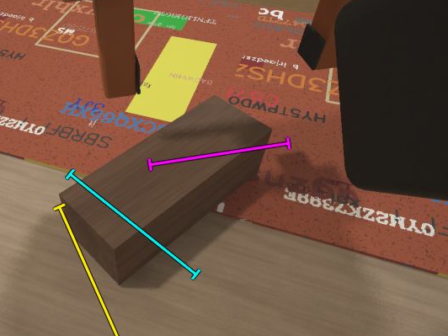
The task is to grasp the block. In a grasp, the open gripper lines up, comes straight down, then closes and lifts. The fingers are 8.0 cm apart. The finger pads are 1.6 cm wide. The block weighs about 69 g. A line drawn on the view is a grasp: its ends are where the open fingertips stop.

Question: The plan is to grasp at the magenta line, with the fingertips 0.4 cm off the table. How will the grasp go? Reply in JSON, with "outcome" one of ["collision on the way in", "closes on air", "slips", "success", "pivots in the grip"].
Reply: {"outcome": "collision on the way in"}
